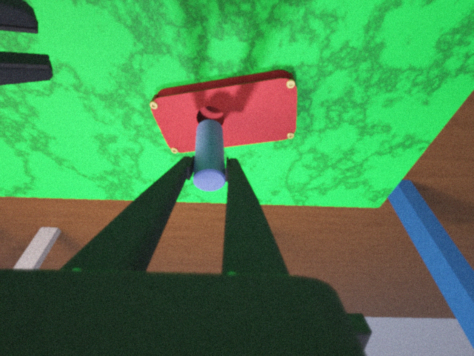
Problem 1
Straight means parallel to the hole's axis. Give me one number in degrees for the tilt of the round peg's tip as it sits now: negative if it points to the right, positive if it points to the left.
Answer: +4.9°
